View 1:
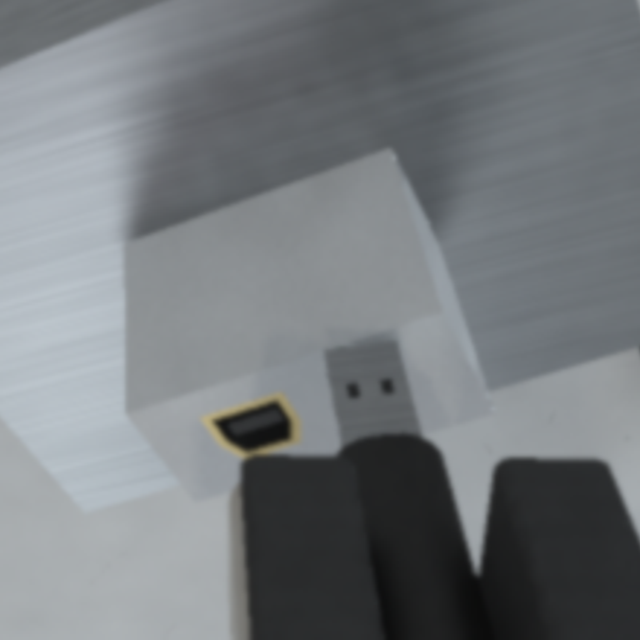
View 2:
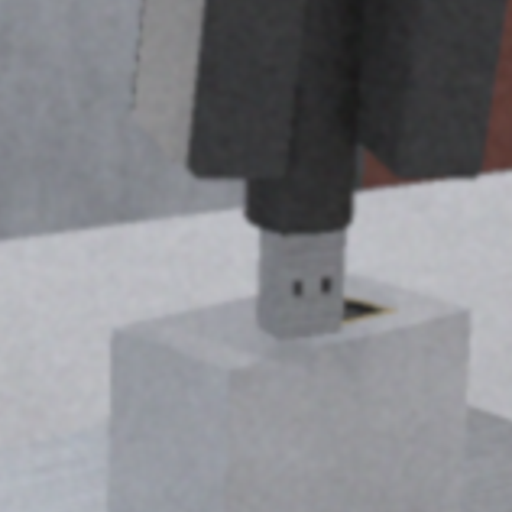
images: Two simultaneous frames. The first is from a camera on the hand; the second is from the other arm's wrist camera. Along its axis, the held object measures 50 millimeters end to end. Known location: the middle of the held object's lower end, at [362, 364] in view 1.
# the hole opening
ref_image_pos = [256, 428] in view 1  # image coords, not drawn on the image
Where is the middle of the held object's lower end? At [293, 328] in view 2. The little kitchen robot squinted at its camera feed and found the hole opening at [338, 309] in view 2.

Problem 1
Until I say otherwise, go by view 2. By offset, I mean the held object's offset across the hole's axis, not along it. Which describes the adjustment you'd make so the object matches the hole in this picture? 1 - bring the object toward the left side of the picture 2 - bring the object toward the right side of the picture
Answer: 2
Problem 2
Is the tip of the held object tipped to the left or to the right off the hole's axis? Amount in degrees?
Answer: 0°
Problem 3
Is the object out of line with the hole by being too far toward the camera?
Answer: Yes
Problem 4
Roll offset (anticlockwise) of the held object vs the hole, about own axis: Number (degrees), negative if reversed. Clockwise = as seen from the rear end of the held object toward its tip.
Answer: -16
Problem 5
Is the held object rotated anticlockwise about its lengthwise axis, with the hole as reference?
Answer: No
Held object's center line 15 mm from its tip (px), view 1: [392, 493]
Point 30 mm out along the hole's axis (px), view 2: [350, 57]
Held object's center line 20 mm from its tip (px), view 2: [301, 151]
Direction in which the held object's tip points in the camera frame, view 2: [-0.03, 0.96, 0.26]
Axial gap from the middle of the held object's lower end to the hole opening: 3 mm
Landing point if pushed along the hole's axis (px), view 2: [293, 351]
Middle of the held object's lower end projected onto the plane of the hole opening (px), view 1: [357, 344]
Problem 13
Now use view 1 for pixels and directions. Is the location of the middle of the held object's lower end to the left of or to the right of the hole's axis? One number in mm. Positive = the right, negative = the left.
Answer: 13
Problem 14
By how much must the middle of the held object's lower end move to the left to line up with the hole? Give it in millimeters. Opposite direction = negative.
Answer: 13
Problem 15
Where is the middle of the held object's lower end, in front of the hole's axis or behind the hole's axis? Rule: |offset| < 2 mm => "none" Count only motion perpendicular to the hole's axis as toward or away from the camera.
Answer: In front
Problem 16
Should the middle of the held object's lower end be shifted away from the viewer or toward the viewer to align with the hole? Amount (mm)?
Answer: Away, 13 mm
